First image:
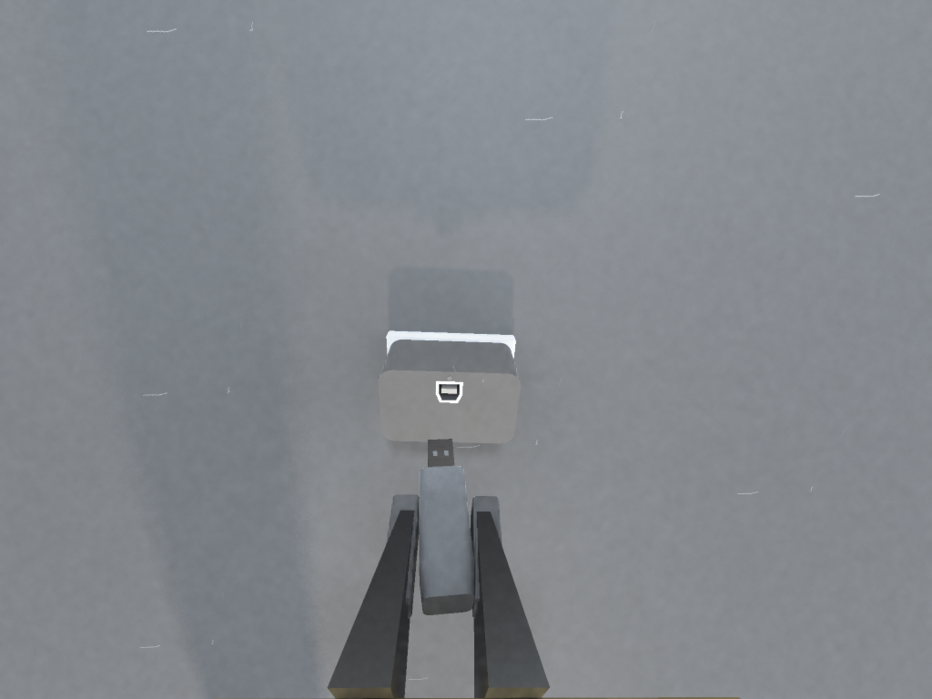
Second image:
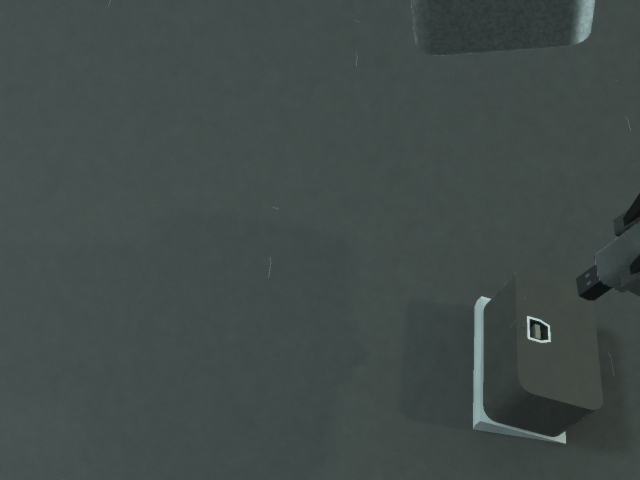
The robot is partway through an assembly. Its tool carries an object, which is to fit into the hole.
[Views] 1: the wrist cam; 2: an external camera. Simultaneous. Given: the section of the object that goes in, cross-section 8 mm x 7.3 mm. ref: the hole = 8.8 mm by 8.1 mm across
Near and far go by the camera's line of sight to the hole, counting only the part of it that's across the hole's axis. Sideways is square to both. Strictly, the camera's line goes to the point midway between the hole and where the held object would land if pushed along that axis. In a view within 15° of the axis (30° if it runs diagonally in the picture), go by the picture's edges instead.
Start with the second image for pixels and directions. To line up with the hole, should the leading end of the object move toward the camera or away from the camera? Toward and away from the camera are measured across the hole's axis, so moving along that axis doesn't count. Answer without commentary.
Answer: away

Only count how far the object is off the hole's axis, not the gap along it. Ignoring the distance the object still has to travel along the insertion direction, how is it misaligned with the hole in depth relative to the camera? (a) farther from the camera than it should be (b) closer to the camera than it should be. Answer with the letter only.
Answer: b
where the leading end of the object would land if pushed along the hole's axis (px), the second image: [536, 335]
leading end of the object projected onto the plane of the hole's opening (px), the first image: [443, 389]
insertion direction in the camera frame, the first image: [-0.02, -0.44, 0.90]
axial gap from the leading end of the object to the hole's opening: 34.7 mm
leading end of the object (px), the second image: [584, 291]

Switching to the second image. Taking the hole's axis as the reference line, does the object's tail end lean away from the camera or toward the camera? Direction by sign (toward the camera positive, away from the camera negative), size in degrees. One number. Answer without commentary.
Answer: -11.1
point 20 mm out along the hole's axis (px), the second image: [565, 306]
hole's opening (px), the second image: [538, 330]

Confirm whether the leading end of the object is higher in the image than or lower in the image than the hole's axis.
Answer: lower

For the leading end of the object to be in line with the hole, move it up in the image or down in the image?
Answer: up
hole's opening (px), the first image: [449, 392]
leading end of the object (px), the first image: [439, 445]
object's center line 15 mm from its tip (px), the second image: [615, 269]
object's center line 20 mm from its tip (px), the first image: [442, 502]

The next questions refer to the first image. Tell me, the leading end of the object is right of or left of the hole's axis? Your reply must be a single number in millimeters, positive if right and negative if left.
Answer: -2.5

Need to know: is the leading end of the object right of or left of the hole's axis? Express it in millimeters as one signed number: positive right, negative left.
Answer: -2.5

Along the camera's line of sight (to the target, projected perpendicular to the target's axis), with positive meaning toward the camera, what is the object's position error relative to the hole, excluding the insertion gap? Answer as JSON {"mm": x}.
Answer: {"mm": 1.2}

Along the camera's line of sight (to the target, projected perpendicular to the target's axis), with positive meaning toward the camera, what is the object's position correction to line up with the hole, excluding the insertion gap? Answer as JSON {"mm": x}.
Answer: {"mm": -1.2}
